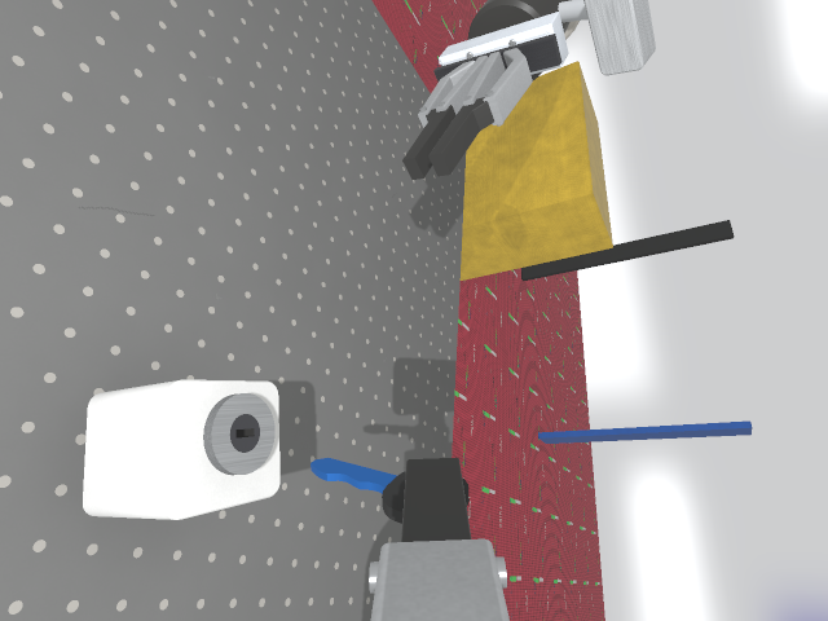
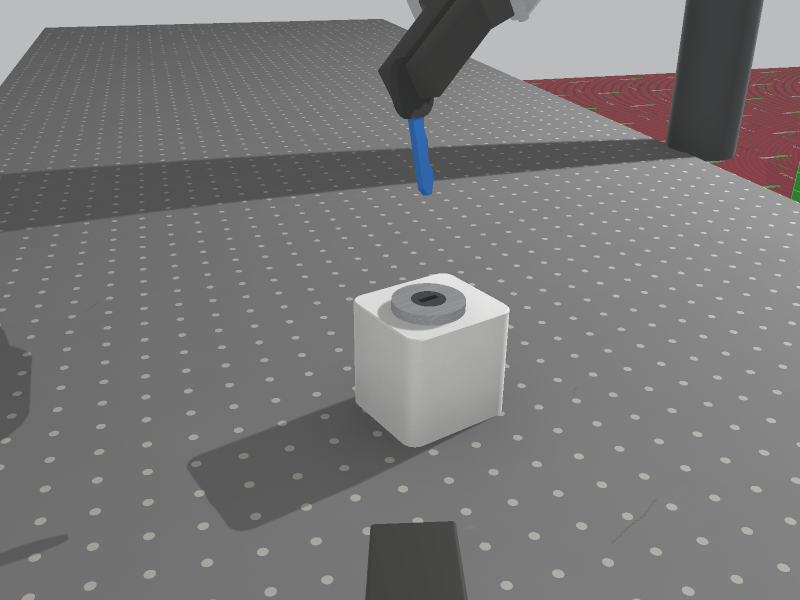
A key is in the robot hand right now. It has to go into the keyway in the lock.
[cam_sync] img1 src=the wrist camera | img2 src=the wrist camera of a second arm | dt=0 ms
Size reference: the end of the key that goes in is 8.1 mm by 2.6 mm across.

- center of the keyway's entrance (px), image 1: [245, 433]
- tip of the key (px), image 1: [313, 465]
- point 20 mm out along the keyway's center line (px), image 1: [285, 430]
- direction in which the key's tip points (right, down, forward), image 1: [-0.88, -0.07, 0.47]
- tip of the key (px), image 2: [427, 194]
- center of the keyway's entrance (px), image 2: [428, 298]
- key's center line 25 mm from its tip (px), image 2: [418, 130]
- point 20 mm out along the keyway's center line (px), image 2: [429, 251]
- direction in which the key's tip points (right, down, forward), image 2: [0.15, 0.95, 0.27]
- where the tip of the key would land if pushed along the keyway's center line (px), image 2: [425, 284]
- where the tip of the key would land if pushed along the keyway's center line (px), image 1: [230, 467]

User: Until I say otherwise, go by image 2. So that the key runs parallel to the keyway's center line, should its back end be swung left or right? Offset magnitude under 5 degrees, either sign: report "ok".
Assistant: right

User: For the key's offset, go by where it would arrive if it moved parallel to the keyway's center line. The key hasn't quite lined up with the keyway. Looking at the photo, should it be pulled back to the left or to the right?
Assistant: It should be pulled back to the right.

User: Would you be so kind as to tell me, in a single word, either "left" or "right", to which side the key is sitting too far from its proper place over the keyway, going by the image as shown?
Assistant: left

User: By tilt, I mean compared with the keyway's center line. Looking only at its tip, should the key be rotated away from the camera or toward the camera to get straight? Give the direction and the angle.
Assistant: Away from the camera, 9.6°

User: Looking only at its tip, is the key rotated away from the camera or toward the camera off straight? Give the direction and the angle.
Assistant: Toward the camera, 9.6°

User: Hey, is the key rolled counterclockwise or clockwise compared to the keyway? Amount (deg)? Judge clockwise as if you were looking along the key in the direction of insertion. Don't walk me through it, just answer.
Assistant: 20.1 degrees counterclockwise

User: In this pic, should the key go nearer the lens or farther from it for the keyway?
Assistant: Nearer

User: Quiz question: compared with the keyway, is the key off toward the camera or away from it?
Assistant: Away from it
